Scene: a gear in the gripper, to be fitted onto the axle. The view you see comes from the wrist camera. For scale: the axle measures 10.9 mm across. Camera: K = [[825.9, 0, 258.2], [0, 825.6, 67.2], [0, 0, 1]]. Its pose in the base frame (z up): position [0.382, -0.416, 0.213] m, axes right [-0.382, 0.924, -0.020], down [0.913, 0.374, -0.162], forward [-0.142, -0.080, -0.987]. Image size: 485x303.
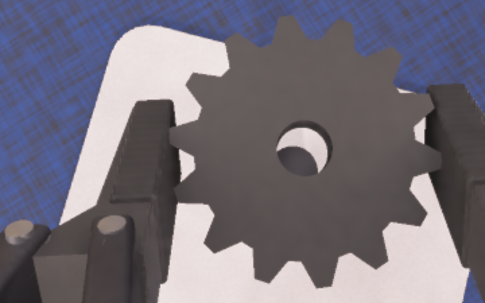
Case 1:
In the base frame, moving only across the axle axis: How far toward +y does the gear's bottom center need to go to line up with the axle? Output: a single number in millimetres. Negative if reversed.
-0.4

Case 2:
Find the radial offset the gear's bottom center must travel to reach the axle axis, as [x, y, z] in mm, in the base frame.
[4.3, -0.4, 0.0]

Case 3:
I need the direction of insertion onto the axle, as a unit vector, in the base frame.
[0.00, 0.00, -1.00]

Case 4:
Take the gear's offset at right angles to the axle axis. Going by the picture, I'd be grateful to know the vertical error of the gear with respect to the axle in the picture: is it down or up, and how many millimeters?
Up, 3.8 mm

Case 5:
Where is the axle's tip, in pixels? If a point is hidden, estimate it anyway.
(292, 170)

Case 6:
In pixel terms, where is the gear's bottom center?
(301, 153)

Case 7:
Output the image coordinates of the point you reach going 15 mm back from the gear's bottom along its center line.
(304, 148)

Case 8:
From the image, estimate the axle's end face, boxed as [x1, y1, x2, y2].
[268, 146, 317, 195]

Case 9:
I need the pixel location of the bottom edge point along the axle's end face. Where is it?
(293, 195)

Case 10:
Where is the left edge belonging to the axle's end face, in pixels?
(268, 170)

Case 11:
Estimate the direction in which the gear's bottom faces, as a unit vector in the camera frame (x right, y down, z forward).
[0.02, 0.16, 0.99]

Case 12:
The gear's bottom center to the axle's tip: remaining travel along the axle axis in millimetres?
Hard to tell from nearly end-on: about 0 to 14 mm. A side view would help.

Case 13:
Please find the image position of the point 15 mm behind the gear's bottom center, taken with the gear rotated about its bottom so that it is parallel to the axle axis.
(304, 148)

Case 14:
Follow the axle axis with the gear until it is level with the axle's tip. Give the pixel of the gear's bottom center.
(301, 153)

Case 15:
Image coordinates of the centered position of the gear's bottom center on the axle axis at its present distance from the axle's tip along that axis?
(292, 170)

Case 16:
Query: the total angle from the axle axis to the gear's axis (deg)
0°
